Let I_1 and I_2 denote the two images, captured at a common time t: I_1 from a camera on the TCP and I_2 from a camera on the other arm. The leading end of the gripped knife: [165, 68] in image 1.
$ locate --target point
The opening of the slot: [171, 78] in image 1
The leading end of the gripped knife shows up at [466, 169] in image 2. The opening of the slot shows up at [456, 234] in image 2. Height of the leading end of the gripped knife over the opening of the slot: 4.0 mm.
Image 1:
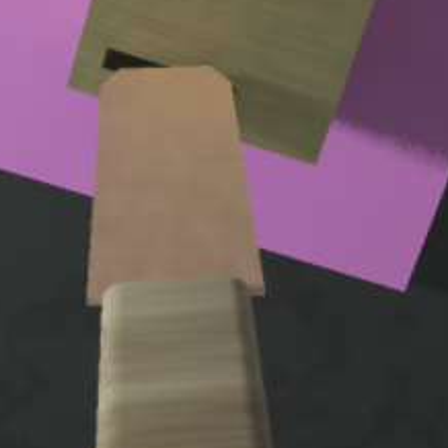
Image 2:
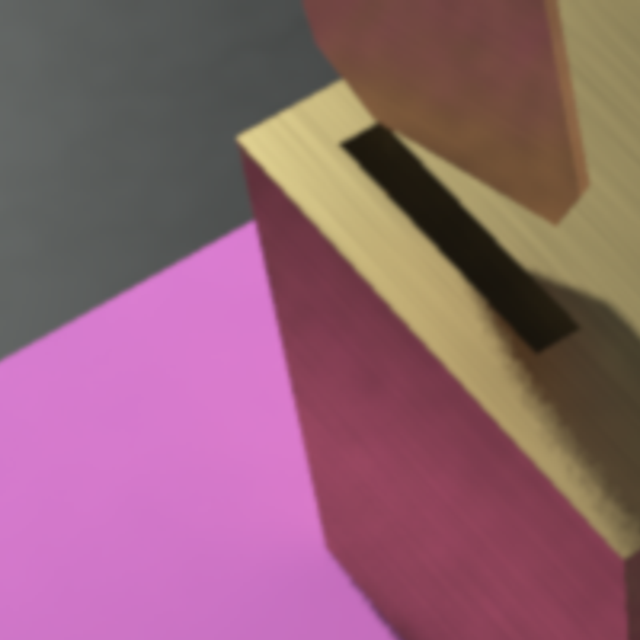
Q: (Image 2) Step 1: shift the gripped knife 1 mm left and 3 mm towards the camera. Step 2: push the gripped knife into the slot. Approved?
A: No. Swing the gripped knife's rear end 4° right and 14° away from the camera, pivoting on its tip. Twist it 18° clockwise, as seen from its rear end. Then make that move, and guide it straight in.
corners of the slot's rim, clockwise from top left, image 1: [107, 47], [240, 89], [234, 109], [101, 67]
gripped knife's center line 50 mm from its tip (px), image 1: [171, 203]
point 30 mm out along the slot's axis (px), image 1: [156, 115]
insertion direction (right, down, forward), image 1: [-0.02, -0.30, 0.95]
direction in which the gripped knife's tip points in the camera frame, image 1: [-0.12, -0.50, 0.86]
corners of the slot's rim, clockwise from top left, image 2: [337, 143], [381, 119], [582, 328], [536, 355]
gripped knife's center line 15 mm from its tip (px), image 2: [437, 60]
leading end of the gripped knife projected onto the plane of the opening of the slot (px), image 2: [470, 206]
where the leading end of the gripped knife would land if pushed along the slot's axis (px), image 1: [166, 64]
